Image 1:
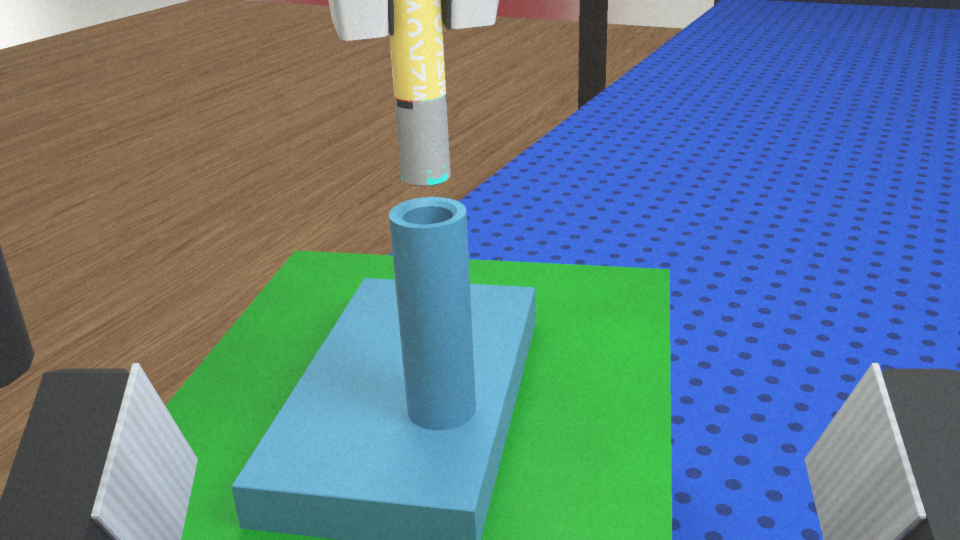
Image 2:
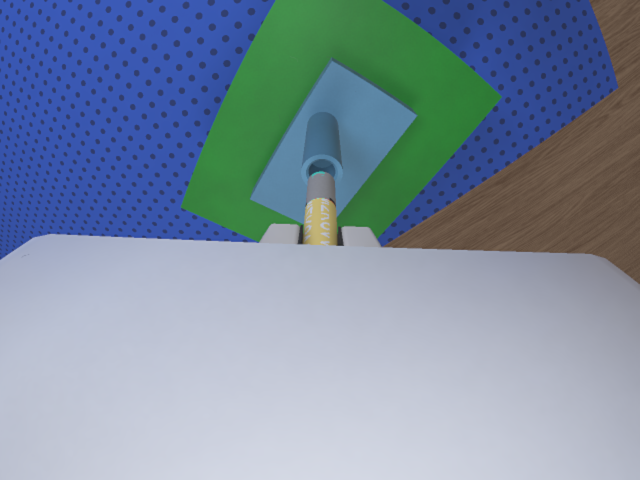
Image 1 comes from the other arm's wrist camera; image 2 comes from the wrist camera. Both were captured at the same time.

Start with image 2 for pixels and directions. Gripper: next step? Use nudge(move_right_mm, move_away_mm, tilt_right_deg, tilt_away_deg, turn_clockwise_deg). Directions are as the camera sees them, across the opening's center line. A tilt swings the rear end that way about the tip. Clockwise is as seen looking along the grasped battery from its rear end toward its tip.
nudge(0.2, 0.1, 0, 0, 0)
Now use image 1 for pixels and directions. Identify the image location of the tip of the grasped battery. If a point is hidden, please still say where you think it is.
(426, 177)
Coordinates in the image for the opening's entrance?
(427, 212)
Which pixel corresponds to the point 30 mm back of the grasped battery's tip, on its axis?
(416, 35)
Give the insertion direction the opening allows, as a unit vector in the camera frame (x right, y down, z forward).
[0.04, 0.89, 0.46]
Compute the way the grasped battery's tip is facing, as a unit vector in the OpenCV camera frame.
[0.04, 0.89, 0.46]
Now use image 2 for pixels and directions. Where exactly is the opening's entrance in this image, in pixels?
(321, 173)
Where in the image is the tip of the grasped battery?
(321, 183)
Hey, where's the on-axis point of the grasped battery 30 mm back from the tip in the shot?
(320, 233)
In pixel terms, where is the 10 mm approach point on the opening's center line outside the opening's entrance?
(321, 186)
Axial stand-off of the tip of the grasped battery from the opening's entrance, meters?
0.0079 m
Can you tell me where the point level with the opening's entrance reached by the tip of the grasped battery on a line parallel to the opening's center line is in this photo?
(321, 172)
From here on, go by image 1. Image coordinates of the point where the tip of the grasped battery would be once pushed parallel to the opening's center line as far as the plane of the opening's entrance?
(428, 212)
